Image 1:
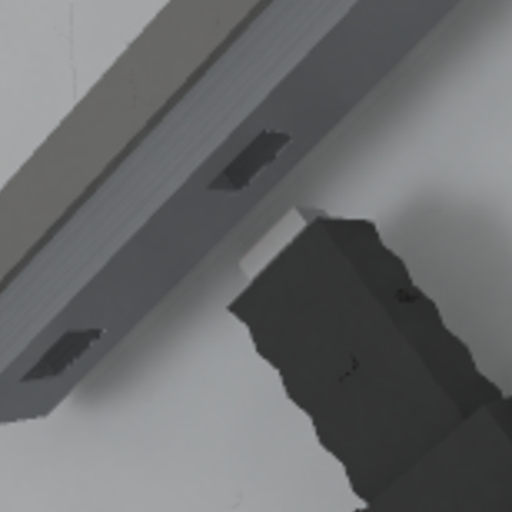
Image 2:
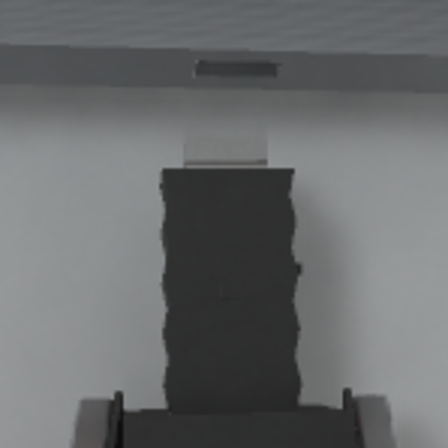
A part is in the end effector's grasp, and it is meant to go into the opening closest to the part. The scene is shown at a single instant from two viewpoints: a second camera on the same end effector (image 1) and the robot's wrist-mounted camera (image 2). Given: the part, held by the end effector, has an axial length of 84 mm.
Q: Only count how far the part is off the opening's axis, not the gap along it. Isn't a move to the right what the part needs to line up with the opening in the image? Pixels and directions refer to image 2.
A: Yes

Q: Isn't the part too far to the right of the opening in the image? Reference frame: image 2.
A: No
